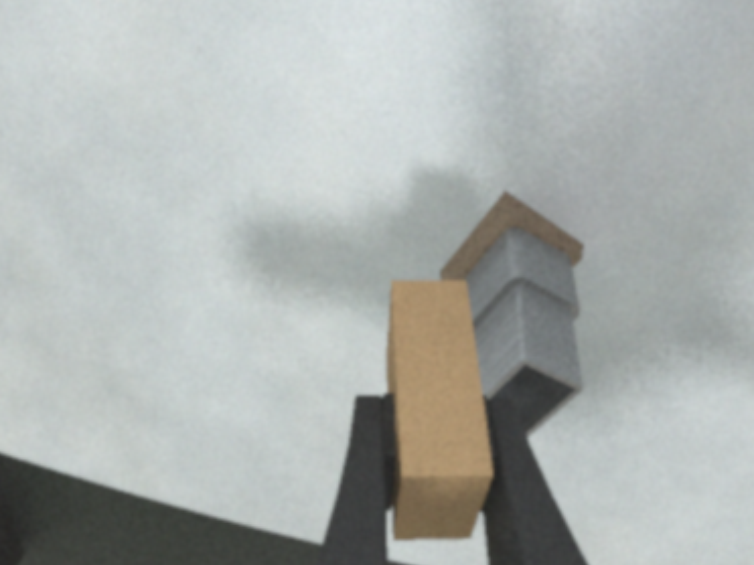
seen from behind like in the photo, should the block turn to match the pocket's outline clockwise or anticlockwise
clockwise
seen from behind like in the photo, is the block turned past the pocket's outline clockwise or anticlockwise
anticlockwise
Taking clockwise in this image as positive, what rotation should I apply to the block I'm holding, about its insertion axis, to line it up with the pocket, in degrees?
+26°
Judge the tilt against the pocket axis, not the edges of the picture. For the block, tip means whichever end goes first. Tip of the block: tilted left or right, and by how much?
Left by 6°
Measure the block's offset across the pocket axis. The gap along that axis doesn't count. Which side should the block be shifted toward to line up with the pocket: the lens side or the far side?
the far side
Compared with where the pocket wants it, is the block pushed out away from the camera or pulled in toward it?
Pulled in
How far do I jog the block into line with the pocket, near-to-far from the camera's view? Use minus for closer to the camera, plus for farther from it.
+30 mm
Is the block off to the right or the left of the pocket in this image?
The left
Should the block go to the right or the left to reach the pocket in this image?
The right
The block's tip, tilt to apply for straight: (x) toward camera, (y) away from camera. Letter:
y
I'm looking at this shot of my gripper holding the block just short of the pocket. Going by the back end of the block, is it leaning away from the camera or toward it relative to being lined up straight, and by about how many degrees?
Away from the camera, 6°
